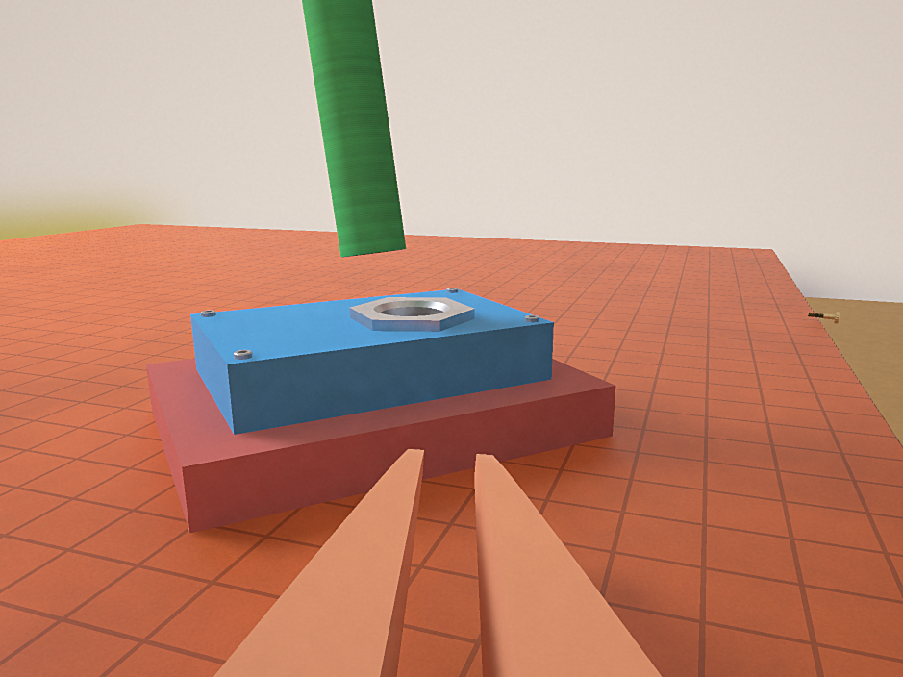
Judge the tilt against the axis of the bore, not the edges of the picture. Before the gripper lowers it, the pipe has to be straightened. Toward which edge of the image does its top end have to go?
Right
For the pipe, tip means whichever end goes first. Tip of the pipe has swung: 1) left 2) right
2
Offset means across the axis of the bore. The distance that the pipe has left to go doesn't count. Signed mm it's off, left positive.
13.0 mm
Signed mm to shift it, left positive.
-13.0 mm
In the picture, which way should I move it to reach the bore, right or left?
right
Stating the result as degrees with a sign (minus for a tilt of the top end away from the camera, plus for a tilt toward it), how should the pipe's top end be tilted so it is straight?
+8°
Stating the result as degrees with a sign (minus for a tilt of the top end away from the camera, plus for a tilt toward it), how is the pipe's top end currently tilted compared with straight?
-8°
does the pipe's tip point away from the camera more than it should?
no
